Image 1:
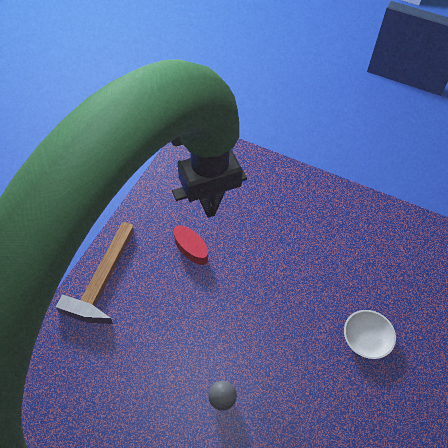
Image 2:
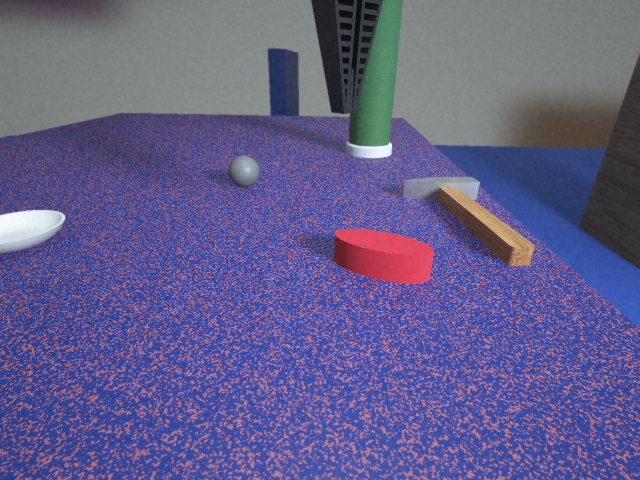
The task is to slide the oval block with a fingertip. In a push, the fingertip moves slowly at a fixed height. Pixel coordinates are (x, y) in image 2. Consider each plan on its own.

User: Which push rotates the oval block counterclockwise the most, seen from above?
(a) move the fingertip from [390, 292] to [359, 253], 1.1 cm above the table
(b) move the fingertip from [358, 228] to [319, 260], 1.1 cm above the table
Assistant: (b)
